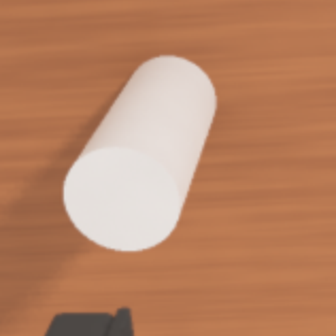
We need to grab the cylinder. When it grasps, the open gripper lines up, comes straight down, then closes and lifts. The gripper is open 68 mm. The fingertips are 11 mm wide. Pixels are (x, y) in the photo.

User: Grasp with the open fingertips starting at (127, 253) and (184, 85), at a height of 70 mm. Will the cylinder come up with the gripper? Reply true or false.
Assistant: true
